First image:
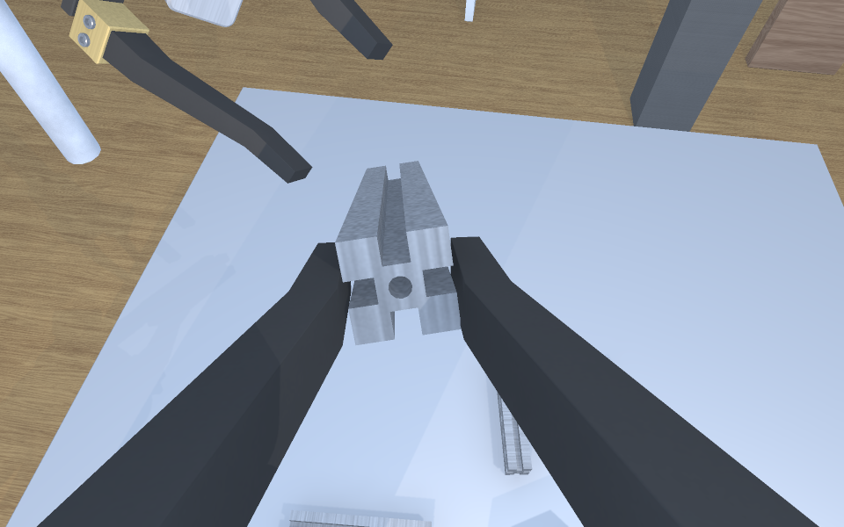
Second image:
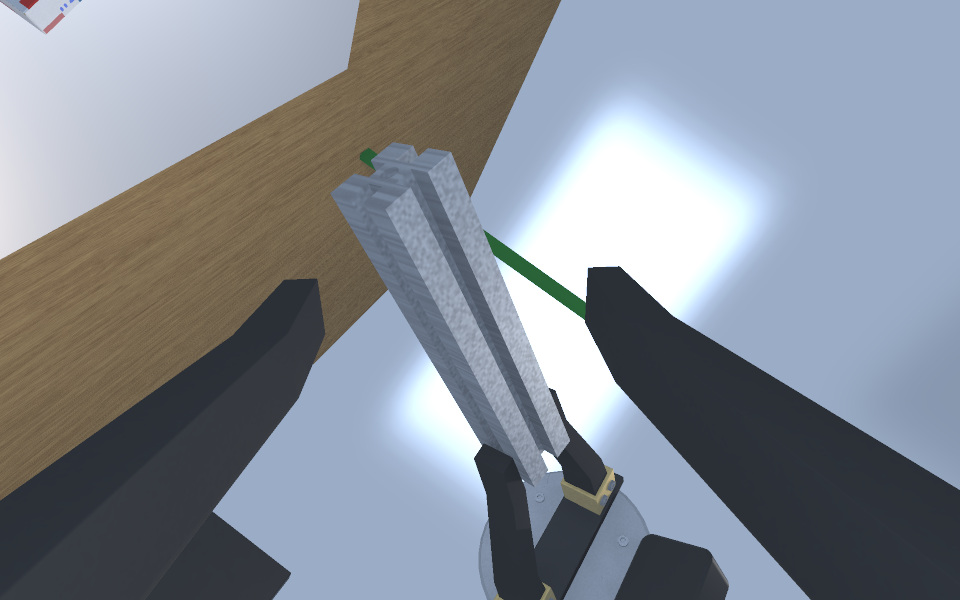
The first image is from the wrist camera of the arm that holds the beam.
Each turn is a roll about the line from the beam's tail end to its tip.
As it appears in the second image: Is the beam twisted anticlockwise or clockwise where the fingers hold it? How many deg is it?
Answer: 7° clockwise

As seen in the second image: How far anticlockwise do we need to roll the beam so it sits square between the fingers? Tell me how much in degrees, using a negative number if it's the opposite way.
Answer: 7

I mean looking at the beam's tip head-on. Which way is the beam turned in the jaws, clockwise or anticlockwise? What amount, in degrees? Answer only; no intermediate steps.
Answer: 7° clockwise

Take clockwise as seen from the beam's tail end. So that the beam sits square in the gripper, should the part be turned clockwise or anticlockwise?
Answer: Clockwise

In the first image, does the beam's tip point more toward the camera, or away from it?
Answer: Away
